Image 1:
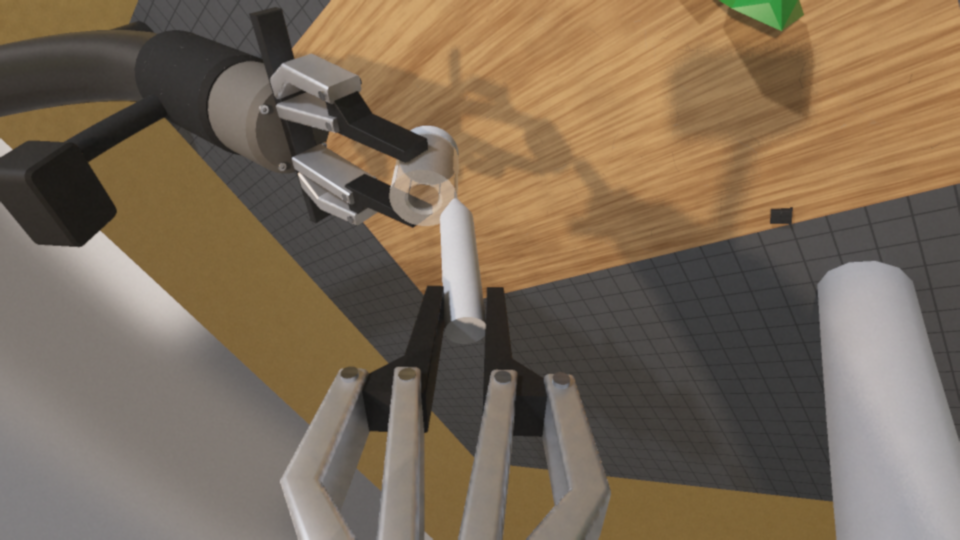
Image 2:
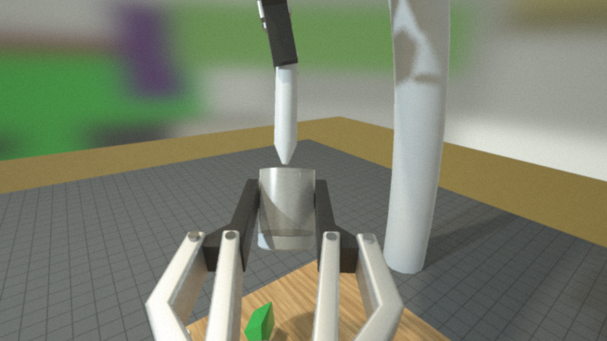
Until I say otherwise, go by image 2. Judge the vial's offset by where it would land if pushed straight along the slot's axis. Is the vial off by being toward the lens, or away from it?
Away from the lens, 15 mm.
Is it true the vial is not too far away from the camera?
No
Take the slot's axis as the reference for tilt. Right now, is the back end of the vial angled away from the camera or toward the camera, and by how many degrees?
Away from the camera, 4 degrees
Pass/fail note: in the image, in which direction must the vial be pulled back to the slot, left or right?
Right
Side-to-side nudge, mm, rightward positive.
2 mm
